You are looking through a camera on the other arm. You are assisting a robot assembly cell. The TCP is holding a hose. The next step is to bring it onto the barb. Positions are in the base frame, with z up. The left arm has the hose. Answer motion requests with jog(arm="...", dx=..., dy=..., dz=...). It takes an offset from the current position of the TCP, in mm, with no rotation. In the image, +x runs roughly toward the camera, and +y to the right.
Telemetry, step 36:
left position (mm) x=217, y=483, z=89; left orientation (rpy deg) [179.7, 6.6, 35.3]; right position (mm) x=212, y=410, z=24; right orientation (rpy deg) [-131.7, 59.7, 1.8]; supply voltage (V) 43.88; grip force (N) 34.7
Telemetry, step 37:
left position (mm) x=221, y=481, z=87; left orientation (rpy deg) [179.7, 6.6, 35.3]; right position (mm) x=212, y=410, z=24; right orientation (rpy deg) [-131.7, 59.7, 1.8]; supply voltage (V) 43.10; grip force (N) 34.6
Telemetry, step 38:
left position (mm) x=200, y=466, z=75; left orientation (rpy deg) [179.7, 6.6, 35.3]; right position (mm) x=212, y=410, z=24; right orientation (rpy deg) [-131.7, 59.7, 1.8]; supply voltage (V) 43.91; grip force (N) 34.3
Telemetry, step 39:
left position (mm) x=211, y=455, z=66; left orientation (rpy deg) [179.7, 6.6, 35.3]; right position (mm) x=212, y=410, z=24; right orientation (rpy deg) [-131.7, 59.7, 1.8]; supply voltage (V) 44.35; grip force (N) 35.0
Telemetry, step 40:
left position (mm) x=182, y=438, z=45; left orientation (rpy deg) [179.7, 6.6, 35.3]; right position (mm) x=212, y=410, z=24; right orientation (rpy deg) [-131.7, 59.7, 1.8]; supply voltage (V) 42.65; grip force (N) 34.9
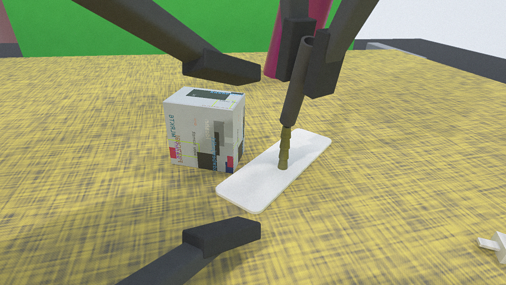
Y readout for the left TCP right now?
438

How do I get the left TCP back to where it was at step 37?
jog(arm="left", dx=39, dy=43, dz=42)
